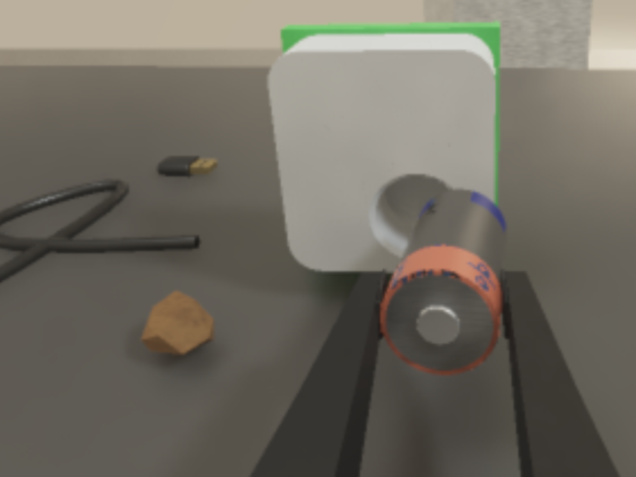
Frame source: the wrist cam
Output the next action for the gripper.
Tilt the held battery's tail end 5 degrees right and 4 degrees farther from the camera, pivoting on its tip. Shift the held battery 16.8 mm left and 2.0 mm farther from the camera. Then guide it straight in.
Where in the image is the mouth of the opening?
(417, 218)
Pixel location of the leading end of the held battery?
(461, 230)
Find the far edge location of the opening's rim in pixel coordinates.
(413, 255)
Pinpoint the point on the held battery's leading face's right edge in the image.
(506, 238)
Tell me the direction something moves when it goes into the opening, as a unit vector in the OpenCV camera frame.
[0.07, -0.36, 0.93]
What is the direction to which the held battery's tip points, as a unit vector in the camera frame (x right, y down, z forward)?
[0.15, -0.28, 0.95]
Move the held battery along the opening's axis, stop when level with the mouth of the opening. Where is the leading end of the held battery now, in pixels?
(462, 219)
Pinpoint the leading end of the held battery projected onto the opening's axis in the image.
(415, 229)
